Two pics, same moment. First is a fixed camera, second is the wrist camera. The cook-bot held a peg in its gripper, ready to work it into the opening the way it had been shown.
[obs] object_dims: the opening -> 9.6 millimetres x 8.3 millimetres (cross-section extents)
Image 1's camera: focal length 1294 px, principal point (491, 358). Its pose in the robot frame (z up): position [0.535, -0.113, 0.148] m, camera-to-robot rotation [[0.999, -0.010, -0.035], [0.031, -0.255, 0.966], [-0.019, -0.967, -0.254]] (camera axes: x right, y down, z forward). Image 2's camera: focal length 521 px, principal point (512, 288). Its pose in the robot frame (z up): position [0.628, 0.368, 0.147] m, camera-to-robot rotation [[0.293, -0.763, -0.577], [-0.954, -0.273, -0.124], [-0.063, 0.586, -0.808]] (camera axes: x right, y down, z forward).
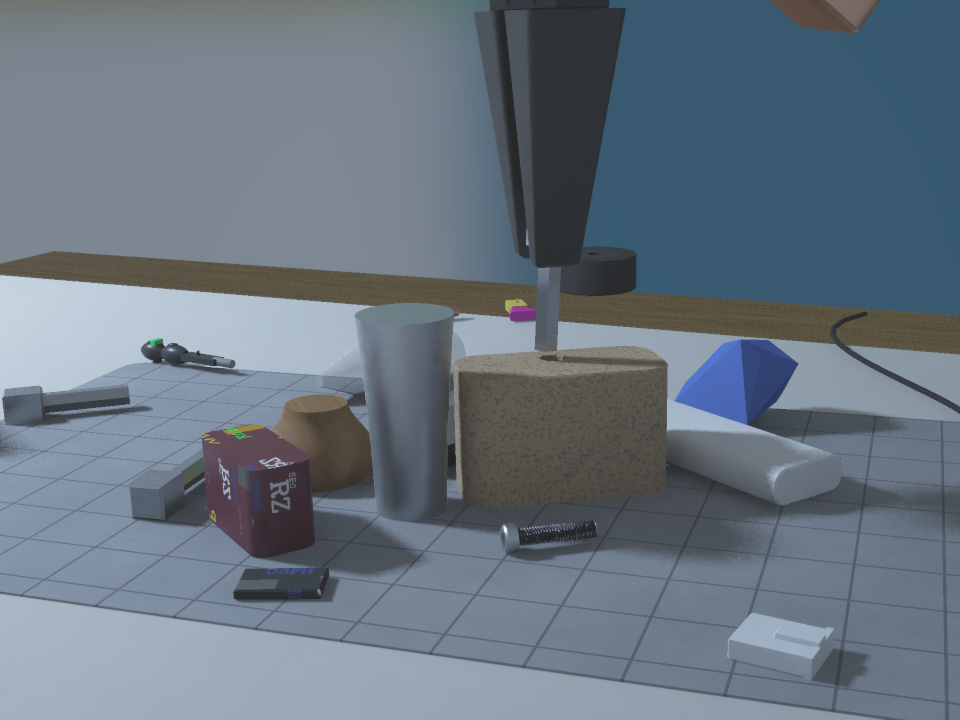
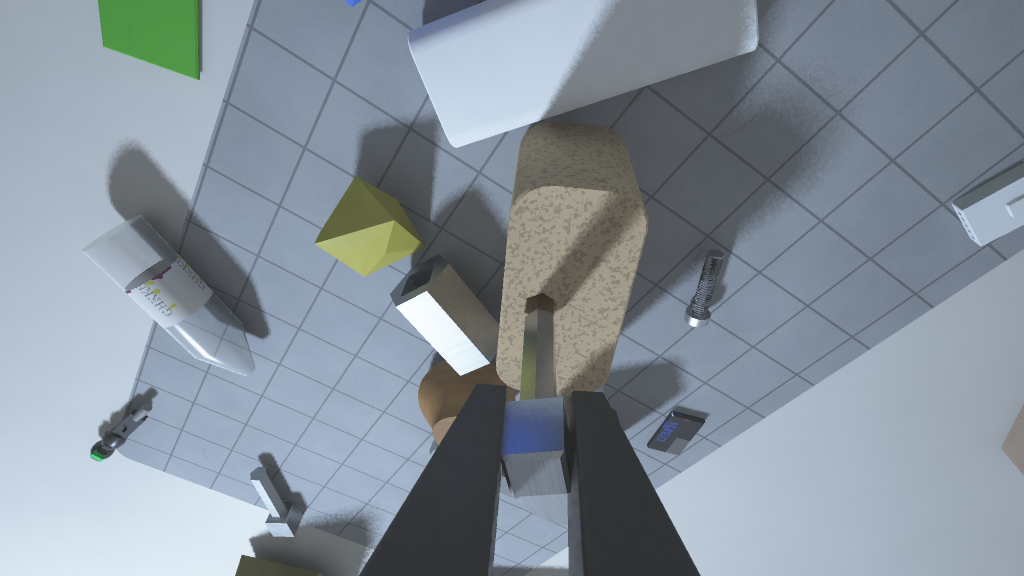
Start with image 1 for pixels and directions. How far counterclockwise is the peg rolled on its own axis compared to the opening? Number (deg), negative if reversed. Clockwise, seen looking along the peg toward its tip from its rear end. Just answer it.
15
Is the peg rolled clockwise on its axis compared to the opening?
no
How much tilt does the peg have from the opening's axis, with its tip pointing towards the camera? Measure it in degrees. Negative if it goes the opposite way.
1
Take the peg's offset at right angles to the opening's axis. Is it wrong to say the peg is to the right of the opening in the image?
Yes
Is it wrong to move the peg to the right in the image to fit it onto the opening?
No
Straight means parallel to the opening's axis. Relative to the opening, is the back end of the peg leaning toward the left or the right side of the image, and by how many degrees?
Toward the right side, 3 degrees
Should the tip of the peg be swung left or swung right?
It should be swung right.
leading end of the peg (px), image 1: (545, 348)
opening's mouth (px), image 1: (552, 357)
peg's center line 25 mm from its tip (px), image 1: (549, 280)
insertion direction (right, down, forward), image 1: [0.02, 0.97, 0.25]
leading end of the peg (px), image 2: (540, 321)
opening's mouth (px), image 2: (540, 306)
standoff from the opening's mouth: 3.6 mm
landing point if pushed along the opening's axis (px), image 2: (540, 313)
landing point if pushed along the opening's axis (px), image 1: (545, 358)
